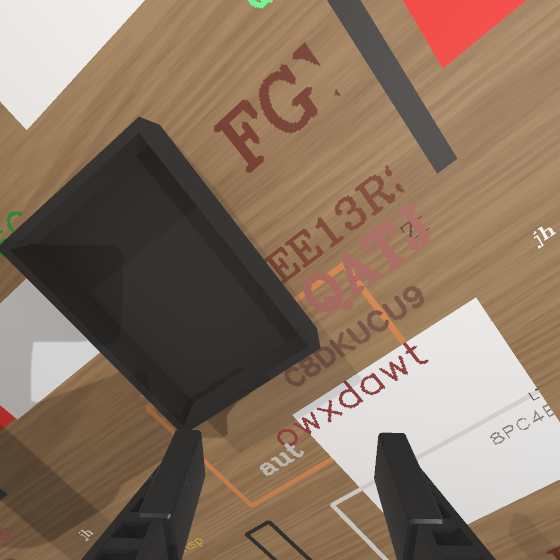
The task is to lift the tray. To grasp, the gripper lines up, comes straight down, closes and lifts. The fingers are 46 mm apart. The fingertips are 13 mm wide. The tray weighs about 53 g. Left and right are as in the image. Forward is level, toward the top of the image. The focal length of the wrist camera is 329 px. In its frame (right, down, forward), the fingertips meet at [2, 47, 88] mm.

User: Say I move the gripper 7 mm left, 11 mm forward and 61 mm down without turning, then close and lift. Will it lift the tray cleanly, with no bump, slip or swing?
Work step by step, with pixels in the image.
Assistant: Open fingertips: [220, 321] and [326, 322]
Their height above the table: 26 mm
Way in: clear.
Between the pads: nothing. They close 4 mm short of it.
Answer: No.
